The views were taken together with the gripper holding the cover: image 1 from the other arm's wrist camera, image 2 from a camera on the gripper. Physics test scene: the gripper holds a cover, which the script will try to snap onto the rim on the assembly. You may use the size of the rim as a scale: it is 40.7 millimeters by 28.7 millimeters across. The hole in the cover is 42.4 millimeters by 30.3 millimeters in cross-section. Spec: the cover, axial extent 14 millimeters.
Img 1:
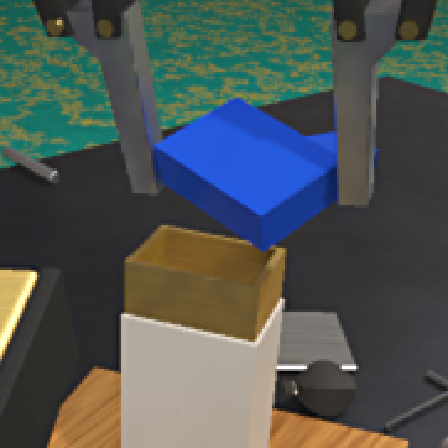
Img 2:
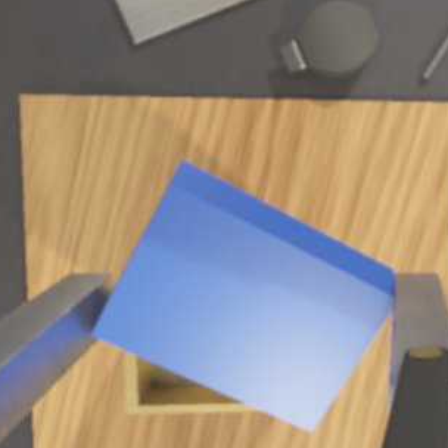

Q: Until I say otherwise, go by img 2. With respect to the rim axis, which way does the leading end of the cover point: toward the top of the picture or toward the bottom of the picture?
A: Up
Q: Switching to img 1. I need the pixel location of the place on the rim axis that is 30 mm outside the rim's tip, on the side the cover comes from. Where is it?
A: (212, 158)
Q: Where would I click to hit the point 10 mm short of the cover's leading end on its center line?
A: (248, 162)
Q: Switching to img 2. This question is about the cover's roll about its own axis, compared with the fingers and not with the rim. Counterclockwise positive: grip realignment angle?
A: +32°
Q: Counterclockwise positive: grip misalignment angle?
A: -32°
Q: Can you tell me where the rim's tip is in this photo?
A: (221, 346)
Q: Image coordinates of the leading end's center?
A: (251, 284)
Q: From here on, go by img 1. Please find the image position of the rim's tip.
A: (207, 254)
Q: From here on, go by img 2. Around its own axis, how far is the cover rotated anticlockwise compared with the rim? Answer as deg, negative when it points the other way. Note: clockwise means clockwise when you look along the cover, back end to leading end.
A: -29
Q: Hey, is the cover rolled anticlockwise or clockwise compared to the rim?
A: Clockwise
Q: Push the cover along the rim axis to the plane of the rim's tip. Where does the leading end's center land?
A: (255, 275)
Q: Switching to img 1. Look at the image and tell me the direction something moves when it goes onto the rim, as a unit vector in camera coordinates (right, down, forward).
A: [-0.08, 0.86, 0.50]
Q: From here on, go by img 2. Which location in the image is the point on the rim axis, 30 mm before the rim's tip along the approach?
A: (207, 376)
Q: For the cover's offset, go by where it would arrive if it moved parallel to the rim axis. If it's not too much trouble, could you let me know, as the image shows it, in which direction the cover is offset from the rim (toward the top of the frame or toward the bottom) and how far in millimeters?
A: Toward the top of the frame, 15 mm
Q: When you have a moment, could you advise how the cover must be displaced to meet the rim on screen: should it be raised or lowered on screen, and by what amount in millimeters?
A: Lowered, 15 mm
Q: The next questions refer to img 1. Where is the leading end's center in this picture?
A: (250, 188)
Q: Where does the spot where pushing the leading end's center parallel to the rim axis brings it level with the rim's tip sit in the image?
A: (246, 239)
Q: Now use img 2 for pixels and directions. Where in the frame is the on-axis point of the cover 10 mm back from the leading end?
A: (248, 308)
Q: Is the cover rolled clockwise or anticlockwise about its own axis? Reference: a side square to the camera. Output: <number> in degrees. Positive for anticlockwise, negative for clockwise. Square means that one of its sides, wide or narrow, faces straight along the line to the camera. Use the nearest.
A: -20
